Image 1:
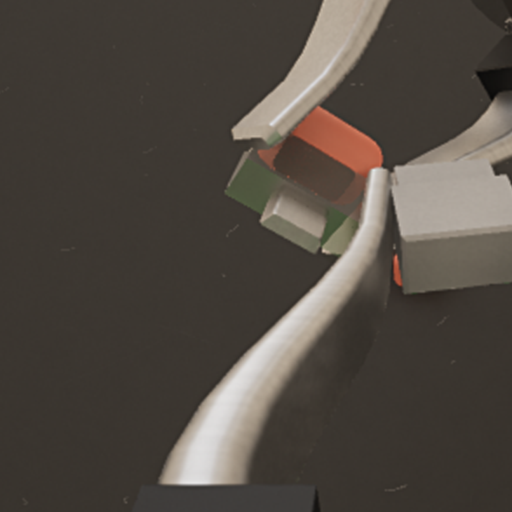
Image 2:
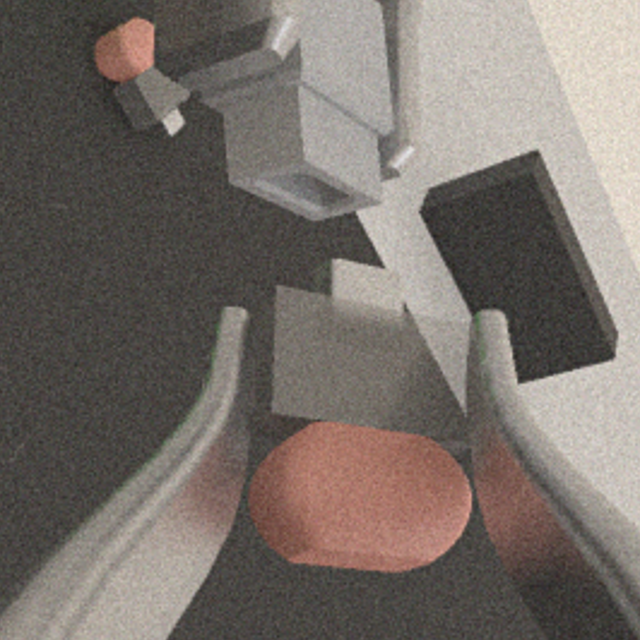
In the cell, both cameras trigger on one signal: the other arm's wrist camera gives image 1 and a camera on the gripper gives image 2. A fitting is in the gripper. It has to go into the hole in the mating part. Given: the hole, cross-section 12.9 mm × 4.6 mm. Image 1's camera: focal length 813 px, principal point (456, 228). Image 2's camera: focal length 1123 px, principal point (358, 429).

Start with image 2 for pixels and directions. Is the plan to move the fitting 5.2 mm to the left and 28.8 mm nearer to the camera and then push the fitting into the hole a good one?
No. Tilt the fitting's back end 6° to the right and 10° further from the camera, pivoting on its leading end. Turn it 35° clockwise, as seen from its back end. Then make that move, and guide it straight in.

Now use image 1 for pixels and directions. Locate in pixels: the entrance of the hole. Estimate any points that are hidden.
(441, 183)

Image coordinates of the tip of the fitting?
(292, 232)

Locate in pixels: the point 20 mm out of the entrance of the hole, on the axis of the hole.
(425, 131)

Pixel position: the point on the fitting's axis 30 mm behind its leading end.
(319, 152)

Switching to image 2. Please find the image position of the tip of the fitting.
(362, 271)

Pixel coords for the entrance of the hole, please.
(309, 193)

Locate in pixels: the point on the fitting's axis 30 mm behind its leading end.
(360, 494)

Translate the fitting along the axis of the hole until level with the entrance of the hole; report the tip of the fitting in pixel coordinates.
(361, 262)

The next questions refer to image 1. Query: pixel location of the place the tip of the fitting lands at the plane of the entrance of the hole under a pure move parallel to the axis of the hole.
(292, 236)
